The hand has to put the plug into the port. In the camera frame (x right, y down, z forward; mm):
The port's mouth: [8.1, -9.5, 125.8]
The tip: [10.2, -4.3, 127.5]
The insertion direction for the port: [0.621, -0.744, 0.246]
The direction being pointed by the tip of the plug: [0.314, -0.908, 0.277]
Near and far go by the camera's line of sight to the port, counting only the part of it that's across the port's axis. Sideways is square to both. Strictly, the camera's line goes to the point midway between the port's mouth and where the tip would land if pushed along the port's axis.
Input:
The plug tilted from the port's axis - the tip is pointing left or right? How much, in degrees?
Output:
left, 20°
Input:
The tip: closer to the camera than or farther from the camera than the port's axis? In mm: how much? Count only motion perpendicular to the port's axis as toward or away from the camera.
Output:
farther, 2.4 mm
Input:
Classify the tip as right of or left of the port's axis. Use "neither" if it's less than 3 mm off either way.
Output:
right
